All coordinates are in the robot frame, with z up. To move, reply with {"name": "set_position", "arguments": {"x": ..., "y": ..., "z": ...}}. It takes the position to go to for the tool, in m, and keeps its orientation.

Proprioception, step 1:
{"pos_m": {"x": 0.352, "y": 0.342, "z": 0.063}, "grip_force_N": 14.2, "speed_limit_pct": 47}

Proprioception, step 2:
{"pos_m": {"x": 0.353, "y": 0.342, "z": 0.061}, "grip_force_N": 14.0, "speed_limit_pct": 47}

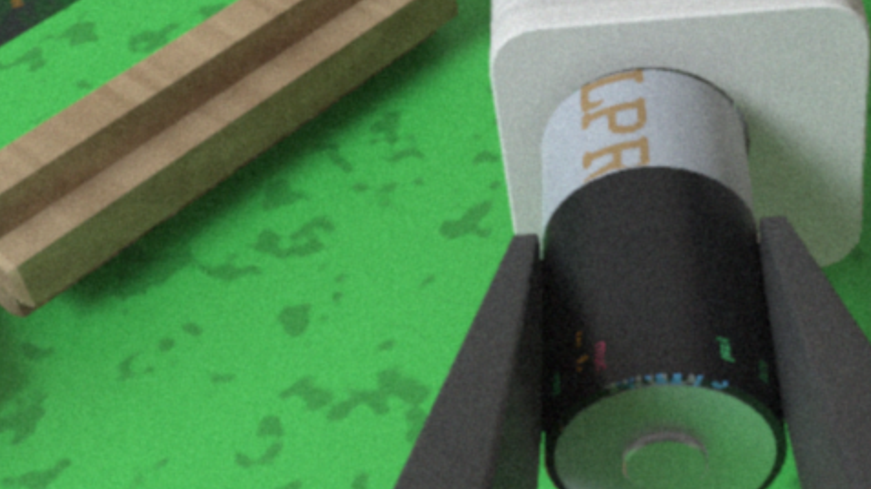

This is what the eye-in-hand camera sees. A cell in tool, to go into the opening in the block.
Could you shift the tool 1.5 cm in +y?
{"name": "set_position", "arguments": {"x": 0.353, "y": 0.357, "z": 0.061}}
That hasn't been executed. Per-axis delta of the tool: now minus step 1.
{"x": 0.001, "y": 0.000, "z": -0.002}
